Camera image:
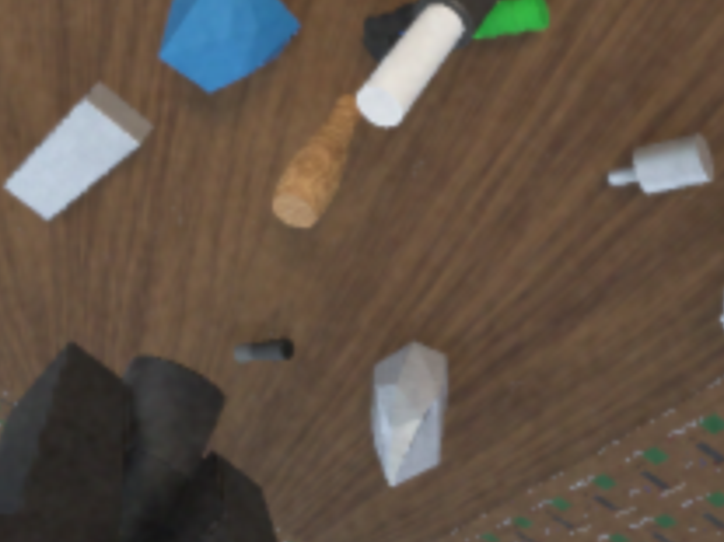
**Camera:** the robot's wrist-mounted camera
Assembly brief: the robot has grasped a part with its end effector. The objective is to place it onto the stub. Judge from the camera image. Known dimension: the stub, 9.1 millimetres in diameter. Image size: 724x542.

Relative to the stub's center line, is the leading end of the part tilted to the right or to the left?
Left
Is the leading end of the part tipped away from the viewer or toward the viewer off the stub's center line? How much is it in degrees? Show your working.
Leading end at (178, 380)
10 mm back along its center line: (150, 441)
If it were straight, that would be at (139, 434)
The difference has a component of 0.9 px away from the viewer
At about 1.91 px/mm, that's 0.9 / 1.91 = 0.5 mm
Its back end leans asin(0.5 / 10) = 3° that way, so its leading end points toward the viewer
Answer: Toward, 3°
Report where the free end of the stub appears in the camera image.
(379, 106)
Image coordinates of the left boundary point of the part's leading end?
(131, 357)
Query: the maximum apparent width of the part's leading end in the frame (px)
105 px
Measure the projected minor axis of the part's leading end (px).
31 px
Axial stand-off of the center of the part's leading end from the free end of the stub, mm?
66.9 mm
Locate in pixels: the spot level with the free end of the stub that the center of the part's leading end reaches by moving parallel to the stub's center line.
(380, 107)
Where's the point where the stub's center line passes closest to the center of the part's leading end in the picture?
(177, 379)
